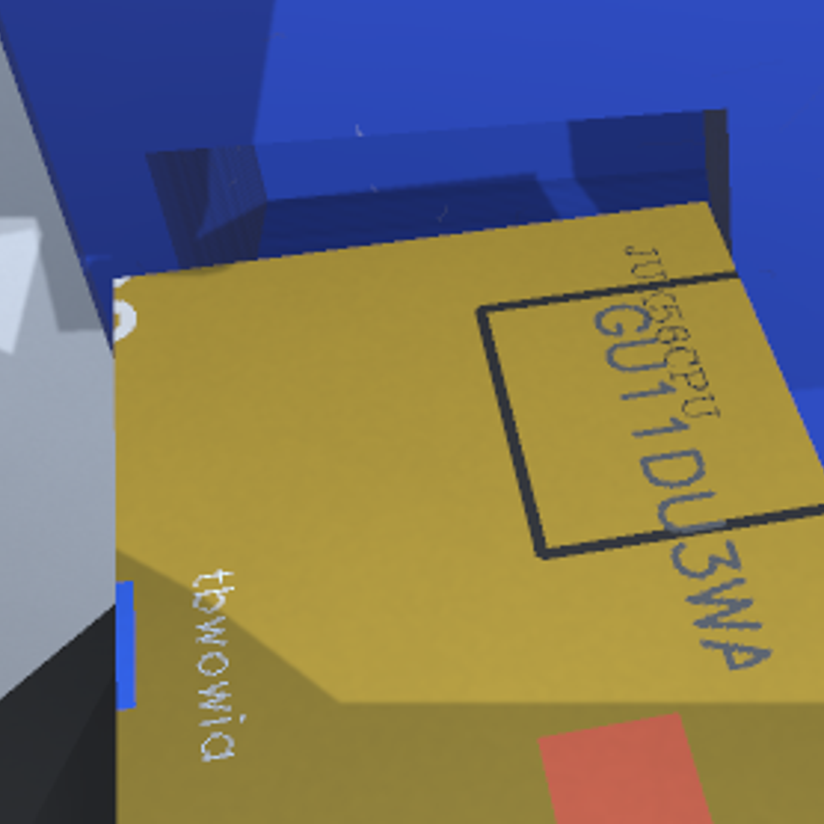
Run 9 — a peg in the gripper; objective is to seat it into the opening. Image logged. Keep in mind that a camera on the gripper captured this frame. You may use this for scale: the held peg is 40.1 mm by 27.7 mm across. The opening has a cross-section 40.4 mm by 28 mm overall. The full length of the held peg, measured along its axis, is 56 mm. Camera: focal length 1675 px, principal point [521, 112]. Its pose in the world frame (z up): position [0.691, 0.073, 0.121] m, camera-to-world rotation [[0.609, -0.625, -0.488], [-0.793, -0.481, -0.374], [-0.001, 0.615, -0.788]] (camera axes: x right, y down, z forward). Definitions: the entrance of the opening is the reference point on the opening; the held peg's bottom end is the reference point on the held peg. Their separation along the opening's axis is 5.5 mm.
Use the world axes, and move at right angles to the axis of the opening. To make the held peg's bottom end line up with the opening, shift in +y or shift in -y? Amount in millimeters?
0.5 mm +y
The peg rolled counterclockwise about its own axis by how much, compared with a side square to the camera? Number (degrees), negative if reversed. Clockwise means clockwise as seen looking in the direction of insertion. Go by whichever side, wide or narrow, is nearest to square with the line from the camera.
-6
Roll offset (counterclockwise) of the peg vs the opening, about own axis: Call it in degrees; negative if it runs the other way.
-6
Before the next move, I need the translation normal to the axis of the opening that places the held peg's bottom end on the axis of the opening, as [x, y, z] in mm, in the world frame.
[4.7, 0.5, 0.0]
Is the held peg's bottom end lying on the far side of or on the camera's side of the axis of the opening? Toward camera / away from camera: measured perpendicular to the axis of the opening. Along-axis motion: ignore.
Far side
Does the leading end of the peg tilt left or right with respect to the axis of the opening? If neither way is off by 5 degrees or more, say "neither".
Left
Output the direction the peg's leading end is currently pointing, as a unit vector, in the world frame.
[-0.13, 0.15, -0.98]
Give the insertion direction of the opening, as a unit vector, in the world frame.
[0.00, 0.00, -1.00]
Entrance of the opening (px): [457, 278]
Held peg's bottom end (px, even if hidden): [423, 370]
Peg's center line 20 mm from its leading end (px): [469, 596]
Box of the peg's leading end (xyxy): [134, 205, 683, 522]
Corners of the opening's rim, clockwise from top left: [144, 152], [727, 108], [735, 389], [226, 422]
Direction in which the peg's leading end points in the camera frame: [-0.19, -0.60, 0.78]
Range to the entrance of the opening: 12.4 cm
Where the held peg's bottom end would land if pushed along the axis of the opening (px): [426, 316]
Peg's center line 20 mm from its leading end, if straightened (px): [408, 602]
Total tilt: 11 degrees
